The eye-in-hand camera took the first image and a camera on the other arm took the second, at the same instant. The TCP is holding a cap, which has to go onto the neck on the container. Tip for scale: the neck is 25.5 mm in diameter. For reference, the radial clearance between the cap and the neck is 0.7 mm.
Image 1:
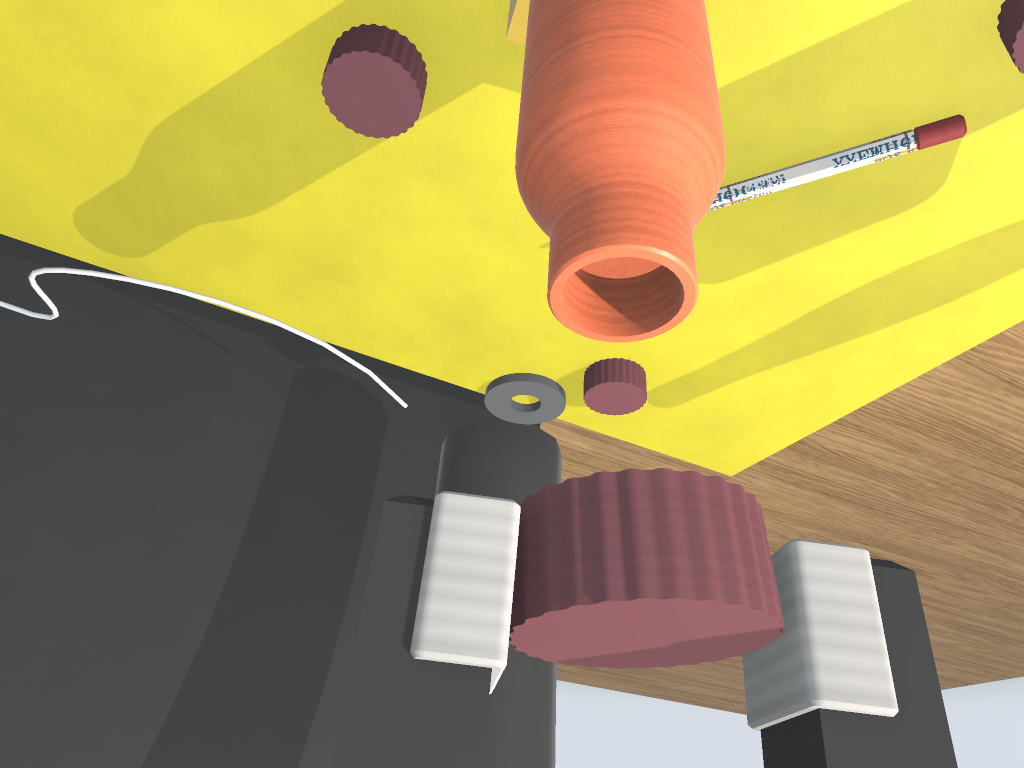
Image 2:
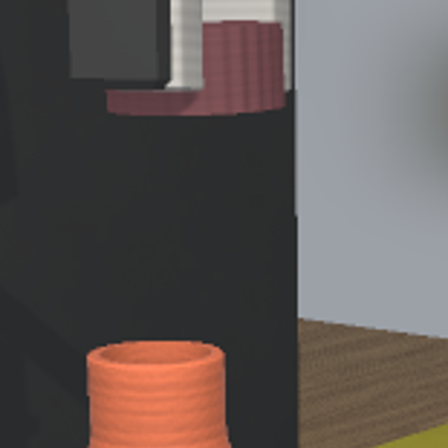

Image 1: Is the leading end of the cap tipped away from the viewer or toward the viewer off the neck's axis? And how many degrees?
toward, 1°
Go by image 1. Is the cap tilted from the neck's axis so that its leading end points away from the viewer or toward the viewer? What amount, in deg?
toward, 1°
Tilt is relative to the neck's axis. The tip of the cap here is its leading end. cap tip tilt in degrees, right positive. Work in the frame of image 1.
-3
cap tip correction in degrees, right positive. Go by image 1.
3
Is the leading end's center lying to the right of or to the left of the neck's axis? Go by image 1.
right
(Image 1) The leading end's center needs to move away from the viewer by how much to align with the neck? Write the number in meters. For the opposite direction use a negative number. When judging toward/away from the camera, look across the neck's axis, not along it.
+0.009
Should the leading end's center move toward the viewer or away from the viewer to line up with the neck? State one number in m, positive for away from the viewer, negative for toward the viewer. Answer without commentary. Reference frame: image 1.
+0.009
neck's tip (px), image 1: [621, 299]
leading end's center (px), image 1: [632, 523]
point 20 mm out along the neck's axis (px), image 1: [624, 398]
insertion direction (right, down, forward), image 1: [0.06, -0.83, 0.55]
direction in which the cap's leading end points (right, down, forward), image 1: [0.01, -0.84, 0.55]
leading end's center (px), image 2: [196, 107]
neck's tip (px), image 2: [155, 352]
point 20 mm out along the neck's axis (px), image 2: [151, 245]
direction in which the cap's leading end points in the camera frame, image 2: [0.02, 0.95, 0.32]
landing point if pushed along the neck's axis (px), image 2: [203, 353]
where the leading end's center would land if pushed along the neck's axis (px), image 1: [624, 262]
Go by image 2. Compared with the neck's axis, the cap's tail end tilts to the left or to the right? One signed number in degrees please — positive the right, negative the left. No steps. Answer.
-1
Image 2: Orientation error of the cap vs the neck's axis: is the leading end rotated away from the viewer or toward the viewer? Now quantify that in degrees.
away, 3°
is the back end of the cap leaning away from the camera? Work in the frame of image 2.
no
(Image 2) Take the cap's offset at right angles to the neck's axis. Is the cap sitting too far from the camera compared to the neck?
No
